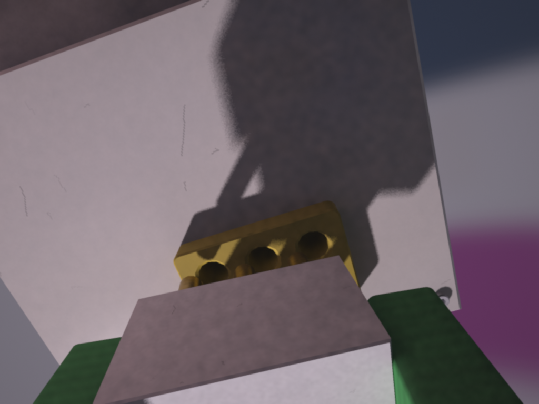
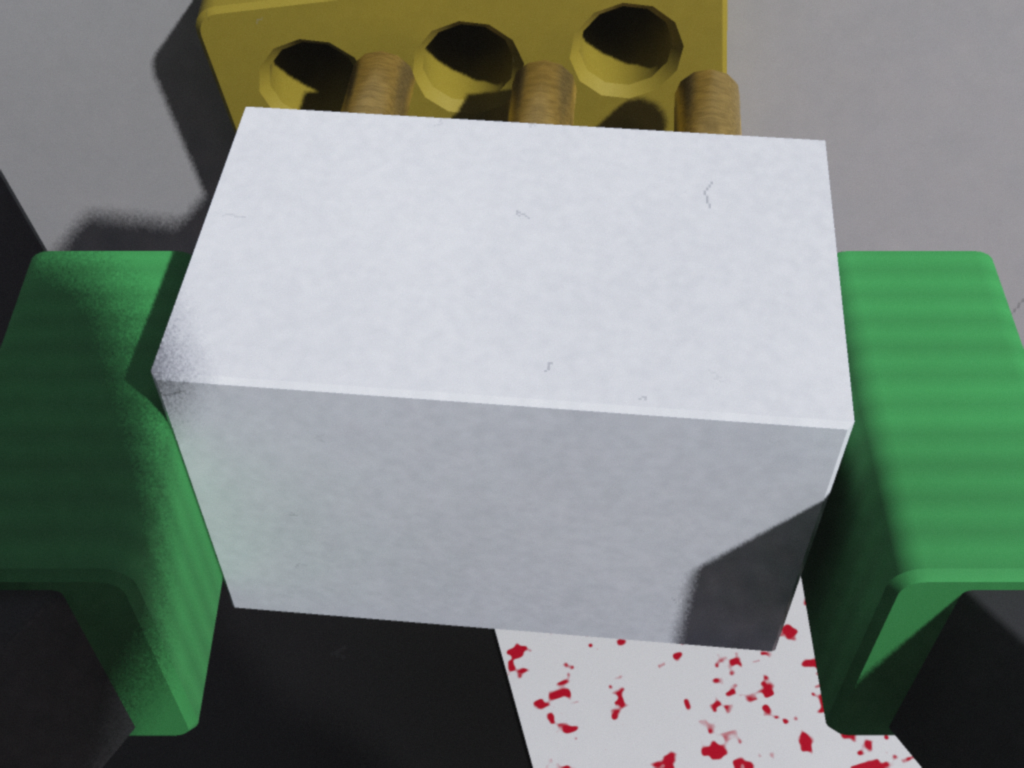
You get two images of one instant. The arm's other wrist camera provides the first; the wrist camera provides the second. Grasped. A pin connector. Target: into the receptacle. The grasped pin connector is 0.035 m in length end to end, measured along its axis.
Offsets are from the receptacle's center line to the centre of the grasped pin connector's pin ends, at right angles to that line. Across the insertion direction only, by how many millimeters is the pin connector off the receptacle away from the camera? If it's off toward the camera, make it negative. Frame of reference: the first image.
+1.6 mm
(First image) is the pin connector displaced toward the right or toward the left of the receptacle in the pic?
toward the left
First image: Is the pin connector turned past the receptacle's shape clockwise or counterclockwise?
clockwise
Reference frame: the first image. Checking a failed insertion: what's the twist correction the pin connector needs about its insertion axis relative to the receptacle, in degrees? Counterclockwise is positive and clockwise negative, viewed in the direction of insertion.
7°
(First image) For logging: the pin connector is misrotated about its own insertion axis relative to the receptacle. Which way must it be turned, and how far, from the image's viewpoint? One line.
counterclockwise 7 degrees
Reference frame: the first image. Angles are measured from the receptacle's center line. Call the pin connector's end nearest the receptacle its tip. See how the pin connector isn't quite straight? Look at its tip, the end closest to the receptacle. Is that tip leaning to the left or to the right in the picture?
Left
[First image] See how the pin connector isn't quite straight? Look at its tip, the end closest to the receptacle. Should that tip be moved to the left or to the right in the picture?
Right
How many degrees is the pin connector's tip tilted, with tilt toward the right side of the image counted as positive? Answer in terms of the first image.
-5°
